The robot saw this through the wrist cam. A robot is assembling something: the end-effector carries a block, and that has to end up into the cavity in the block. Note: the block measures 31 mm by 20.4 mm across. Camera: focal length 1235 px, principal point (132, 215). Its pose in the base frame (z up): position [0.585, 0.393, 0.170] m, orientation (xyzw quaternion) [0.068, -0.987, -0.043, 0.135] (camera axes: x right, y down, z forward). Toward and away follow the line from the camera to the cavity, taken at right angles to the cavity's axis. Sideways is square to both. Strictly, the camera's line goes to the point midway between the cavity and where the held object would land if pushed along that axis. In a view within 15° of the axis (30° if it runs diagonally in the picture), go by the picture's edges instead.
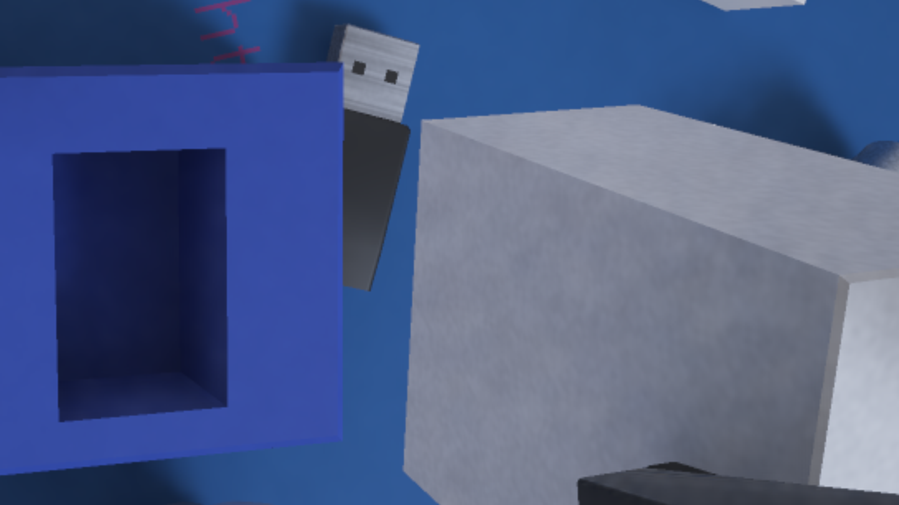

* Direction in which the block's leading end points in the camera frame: [-0.28, -0.25, 0.93]
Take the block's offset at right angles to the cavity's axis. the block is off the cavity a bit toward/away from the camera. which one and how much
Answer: away, 16.2 mm
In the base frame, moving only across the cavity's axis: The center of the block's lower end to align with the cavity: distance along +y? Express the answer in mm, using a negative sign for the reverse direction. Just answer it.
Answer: 9.2
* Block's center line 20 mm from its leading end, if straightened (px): (675, 334)
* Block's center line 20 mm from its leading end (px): (676, 376)
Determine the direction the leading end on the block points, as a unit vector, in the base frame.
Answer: [0.04, -0.15, -0.99]
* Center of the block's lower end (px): (516, 289)
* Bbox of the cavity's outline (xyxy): [52, 147, 227, 422]
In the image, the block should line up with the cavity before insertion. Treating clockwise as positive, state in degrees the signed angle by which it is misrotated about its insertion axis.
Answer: -2.2°
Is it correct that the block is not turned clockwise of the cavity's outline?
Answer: Yes
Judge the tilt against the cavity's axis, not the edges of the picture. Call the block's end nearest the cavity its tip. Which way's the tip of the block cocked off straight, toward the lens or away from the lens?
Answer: Toward
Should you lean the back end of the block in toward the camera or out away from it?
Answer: toward
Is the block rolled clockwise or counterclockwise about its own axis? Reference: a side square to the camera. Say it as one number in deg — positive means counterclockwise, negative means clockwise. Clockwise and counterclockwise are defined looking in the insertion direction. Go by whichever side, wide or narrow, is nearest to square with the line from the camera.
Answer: 30.5
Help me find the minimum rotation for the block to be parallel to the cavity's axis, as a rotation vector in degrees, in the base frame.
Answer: [9, 3, 0]
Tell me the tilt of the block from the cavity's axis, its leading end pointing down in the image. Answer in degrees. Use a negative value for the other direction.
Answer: -7.7
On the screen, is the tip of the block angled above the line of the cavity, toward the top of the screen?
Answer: Yes
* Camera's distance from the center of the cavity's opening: 14.7 cm
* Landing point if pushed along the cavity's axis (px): (301, 227)
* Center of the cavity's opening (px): (142, 284)
